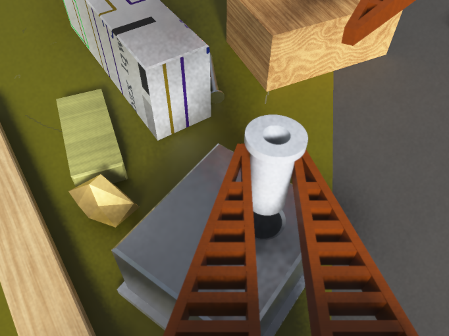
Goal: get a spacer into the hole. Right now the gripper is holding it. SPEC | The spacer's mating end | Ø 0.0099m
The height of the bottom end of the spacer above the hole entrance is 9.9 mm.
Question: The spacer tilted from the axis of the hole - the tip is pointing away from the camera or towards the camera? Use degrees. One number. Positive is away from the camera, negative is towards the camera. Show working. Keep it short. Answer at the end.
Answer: Tip at (265, 199)
20 mm back along its center line: (275, 141)
If it were straight, that would be at (273, 146)
The difference has a component of 5.4 px away from the camera
At about 3.44 px/mm, that's 5.4 / 3.44 = 1.6 mm
Its rear end leans asin(1.6 / 20) = 5° that way, so its tip points towards the camera
=> -5
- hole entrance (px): (262, 219)
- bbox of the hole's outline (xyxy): [241, 202, 282, 237]
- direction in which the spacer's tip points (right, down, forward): [-0.03, 0.69, 0.73]
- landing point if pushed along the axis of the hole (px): (262, 220)
